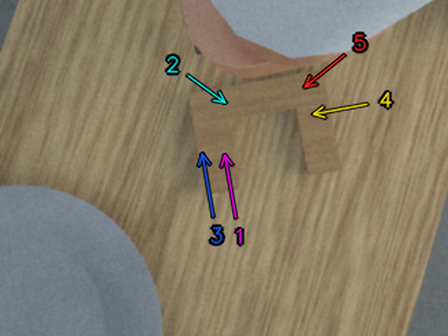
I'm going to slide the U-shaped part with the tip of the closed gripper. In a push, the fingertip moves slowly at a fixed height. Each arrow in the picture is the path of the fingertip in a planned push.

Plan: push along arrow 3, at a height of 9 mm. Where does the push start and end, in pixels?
From (213, 216) to (202, 154)

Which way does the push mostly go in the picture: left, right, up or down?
up

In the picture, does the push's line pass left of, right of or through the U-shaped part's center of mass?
Left of it

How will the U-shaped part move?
It slides, and turns clockwise by about 20° (seen from above).
